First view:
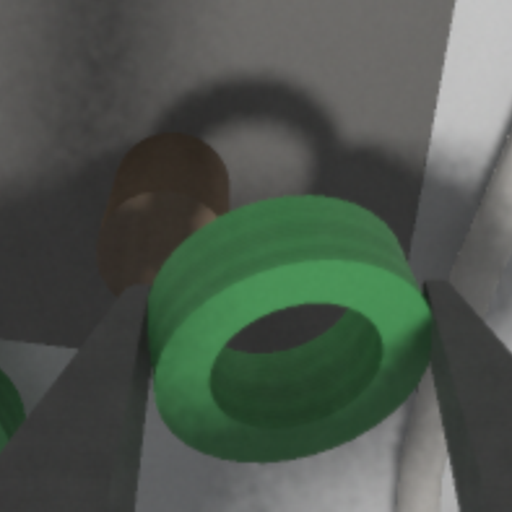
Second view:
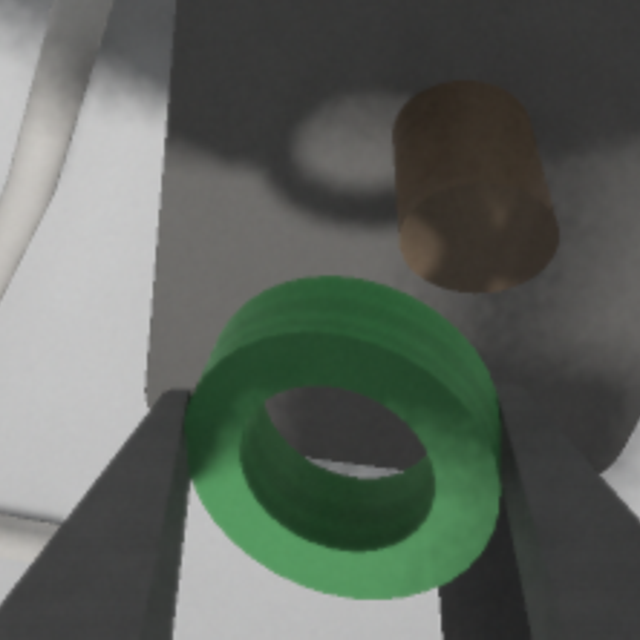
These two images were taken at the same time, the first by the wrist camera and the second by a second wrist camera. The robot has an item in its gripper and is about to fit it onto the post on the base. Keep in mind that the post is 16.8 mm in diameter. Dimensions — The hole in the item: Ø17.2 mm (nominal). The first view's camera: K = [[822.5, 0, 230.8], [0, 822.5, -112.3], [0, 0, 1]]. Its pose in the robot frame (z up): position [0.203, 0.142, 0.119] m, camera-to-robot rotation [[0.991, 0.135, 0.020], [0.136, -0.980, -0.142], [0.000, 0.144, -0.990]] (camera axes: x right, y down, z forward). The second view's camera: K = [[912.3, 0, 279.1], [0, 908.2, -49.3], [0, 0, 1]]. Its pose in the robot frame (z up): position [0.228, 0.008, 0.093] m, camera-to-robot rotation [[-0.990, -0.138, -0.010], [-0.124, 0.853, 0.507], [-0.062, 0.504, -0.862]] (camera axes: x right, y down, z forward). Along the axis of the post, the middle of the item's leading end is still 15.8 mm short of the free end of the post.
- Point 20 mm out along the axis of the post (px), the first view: [146, 369]
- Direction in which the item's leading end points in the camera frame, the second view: [0.23, -0.25, 0.94]
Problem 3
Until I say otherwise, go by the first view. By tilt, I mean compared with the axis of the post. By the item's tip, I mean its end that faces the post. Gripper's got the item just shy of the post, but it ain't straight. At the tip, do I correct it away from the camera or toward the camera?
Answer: Away
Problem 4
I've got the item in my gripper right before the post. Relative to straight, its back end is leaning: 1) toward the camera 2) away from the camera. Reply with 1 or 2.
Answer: 2
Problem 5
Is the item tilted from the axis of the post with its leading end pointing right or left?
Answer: Left
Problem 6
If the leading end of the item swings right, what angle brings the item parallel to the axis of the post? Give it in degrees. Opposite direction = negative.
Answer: 10
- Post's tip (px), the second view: [478, 240]
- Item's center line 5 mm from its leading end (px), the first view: [289, 337]
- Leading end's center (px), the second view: [350, 402]
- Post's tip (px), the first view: [163, 253]
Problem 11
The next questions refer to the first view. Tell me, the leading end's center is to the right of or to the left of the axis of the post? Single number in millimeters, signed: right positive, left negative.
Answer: 13.4
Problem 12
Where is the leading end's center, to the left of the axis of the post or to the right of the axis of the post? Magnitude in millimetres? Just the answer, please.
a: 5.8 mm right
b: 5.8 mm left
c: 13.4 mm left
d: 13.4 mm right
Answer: d
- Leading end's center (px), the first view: [278, 295]
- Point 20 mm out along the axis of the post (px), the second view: [507, 417]
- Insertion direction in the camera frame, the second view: [0.06, -0.50, 0.86]
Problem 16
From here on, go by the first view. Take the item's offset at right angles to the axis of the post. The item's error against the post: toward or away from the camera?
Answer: Toward
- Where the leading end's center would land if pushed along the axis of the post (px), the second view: [349, 268]
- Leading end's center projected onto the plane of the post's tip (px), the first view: [271, 215]
